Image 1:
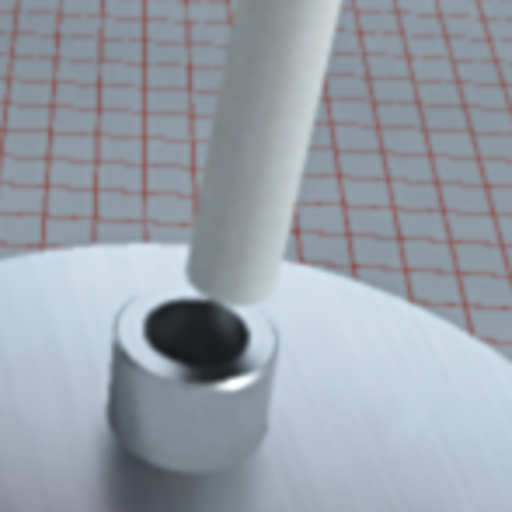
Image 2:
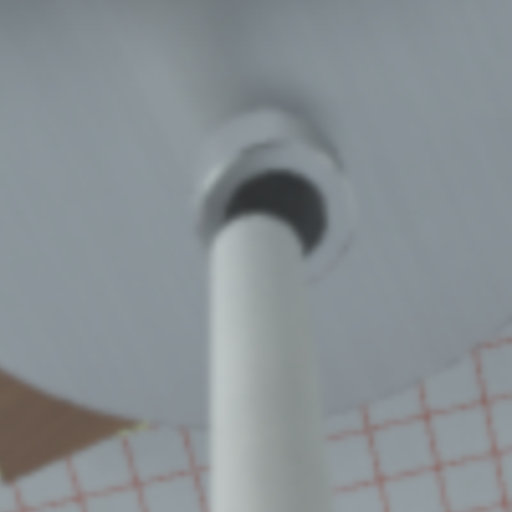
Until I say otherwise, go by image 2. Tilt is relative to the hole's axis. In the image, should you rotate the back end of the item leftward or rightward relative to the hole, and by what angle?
Rightward, 4°

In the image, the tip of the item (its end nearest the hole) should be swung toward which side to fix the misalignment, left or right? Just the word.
left

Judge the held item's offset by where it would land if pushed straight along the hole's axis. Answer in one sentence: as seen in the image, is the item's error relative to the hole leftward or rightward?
Its error is leftward.

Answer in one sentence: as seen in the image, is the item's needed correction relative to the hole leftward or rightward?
Its needed correction is rightward.

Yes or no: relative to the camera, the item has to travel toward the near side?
Yes
